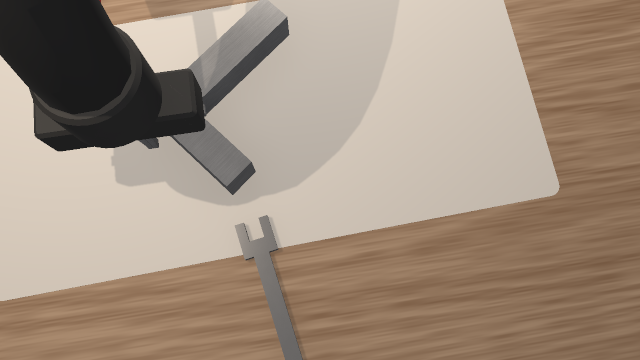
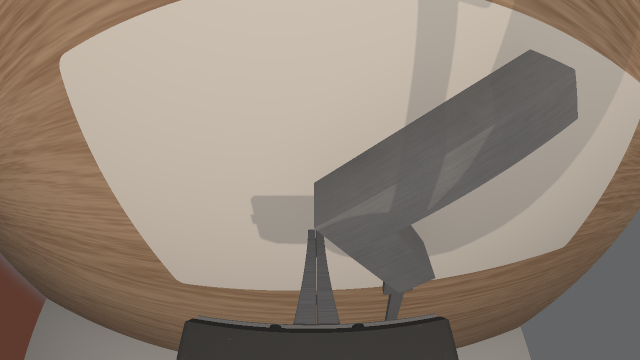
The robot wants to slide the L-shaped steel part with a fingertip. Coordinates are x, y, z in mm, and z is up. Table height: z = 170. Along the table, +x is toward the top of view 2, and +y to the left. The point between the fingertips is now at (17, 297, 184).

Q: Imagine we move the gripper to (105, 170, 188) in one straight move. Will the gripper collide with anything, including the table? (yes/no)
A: yes

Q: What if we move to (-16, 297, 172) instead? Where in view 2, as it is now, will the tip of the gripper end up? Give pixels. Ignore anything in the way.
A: (316, 247)

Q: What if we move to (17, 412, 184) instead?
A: (152, 226)
